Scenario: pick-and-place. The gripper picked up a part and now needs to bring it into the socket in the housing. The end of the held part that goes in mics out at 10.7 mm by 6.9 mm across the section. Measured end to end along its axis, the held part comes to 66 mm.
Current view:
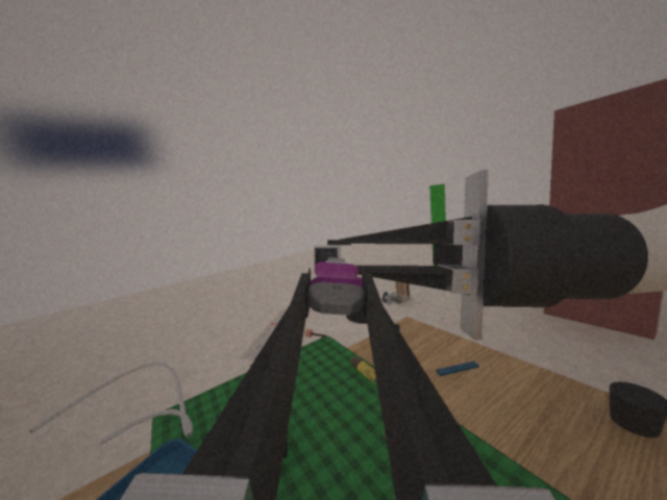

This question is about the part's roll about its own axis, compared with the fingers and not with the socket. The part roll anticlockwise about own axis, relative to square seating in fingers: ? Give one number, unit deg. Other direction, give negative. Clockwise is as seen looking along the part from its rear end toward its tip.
-3
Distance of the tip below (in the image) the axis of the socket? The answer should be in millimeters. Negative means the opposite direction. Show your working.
Tip at [336, 263], socket at [326, 256]
Gap along the axis ≈ 13.0 mm
Pushed straight in, it lands at [336, 261]
Its miss has a component of 4.6 px toward the bottom of the picture
Scale that way ≈ 1.44 px/mm
Offset = 4.6 / 1.44 = 3.2 mm
Final answer: 3.2
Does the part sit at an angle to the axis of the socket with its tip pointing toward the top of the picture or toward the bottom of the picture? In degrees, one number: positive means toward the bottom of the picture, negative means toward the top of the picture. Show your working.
Tip at [336, 263]
50 mm back along its center line: [336, 293]
If it were straight, that would be at [334, 274]
The difference has a component of 19.4 px toward the bottom of the picture
At about 2.22 px/mm, that's 19.4 / 2.22 = 8.7 mm
Its rear end leans asin(8.7 / 50) = 10° that way, so its tip points toward the top of the picture
Final answer: -10
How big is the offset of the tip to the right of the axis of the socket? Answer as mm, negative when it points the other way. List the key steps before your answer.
Tip at [336, 263], socket at [326, 256]
Gap along the axis ≈ 13.0 mm
Pushed straight in, it lands at [336, 261]
Its miss has a component of 10.5 px to the right
Scale that way ≈ 1.44 px/mm
Offset = 10.5 / 1.44 = 7.3 mm
Final answer: 7.3
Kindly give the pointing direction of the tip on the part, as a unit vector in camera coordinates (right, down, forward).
[0.04, -0.23, 0.97]
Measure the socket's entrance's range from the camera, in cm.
17.4 cm
